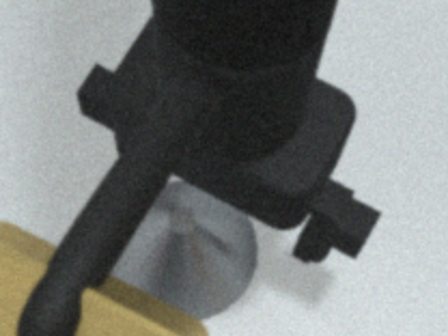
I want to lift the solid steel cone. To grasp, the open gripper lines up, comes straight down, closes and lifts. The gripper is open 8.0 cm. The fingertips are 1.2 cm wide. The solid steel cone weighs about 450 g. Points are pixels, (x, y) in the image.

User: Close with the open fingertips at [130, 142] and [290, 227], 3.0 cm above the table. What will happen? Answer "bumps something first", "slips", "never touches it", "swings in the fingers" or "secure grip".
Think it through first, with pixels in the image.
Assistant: Way in: clear.
Between the pads: nothing. They close 0.5 cm to the side of it.
Answer: never touches it
